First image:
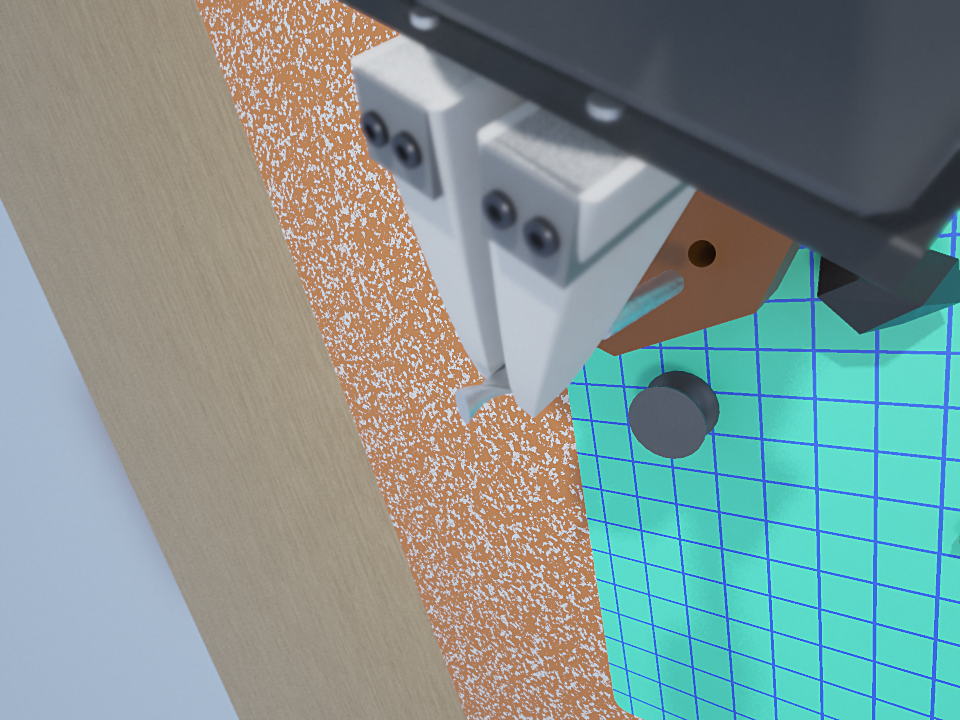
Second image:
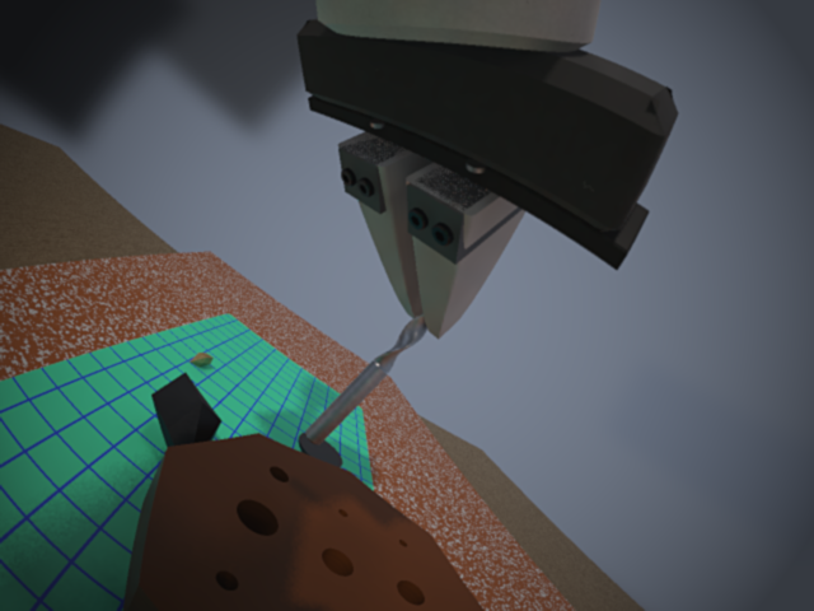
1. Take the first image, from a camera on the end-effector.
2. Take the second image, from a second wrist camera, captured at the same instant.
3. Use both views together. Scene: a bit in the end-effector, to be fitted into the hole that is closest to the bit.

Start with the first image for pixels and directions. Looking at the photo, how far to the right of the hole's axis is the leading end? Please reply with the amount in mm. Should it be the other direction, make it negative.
-2.0
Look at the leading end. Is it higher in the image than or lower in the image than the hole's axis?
lower
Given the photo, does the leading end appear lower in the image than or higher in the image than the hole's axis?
lower
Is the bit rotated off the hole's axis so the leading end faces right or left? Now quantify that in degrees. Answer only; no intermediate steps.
right, 7 degrees
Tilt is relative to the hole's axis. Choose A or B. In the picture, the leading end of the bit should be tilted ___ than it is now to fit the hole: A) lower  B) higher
A
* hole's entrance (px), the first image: (701, 253)
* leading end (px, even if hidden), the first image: (672, 281)
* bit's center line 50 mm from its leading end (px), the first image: (595, 327)
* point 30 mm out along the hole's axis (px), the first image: (674, 270)
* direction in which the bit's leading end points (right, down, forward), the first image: [0.69, -0.37, 0.62]
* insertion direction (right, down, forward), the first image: [0.60, -0.33, 0.73]
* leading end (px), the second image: (311, 438)
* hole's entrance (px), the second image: (279, 474)
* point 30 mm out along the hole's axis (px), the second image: (311, 430)
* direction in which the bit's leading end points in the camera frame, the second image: [-0.68, 0.72, -0.12]
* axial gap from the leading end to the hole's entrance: 24.0 mm
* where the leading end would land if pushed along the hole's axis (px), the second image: (286, 472)
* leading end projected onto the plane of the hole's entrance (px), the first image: (694, 267)
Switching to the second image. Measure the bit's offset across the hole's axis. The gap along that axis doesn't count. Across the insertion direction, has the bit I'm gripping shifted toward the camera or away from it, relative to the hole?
It has shifted away from the camera.
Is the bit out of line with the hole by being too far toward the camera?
No
